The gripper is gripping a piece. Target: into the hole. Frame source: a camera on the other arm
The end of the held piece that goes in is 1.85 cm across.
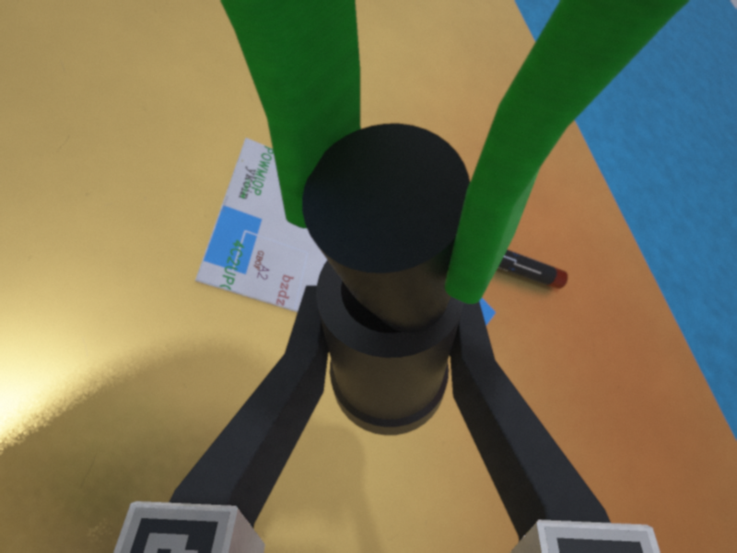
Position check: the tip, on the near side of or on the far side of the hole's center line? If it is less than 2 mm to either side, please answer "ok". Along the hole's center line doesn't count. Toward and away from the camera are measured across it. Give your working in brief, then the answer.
Tip at (410, 296), hole at (390, 288)
Gap along the axis ≈ 1.8 mm
Pushed straight in, it lands at (410, 301)
Its miss has a component of 12.0 px to the near side
Scale that way ≈ 4.46 px/mm
Offset = 12.0 / 4.46 = 2.7 mm
Final answer: near side
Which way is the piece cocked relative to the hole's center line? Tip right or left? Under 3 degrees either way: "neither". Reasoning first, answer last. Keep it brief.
Tip at (410, 296)
30 mm back along its center line: (392, 227)
If it were straight, that would be at (420, 188)
The difference has a component of 25.8 px left
At about 7.47 px/mm, that's 25.8 / 7.47 = 3.5 mm
Its rear end leans asin(3.5 / 30) = 7° that way, so its tip points right
Final answer: right
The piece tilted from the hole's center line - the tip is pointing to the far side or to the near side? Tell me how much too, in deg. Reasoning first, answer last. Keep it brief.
Tip at (410, 296)
30 mm back along its center line: (392, 227)
If it were straight, that would be at (420, 188)
The difference has a component of 35.7 px to the near side
At about 5.74 px/mm, that's 35.7 / 5.74 = 6.2 mm
Its rear end leans asin(6.2 / 30) = 12° that way, so its tip points to the far side
Final answer: 12 degrees to the far side
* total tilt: 14 degrees
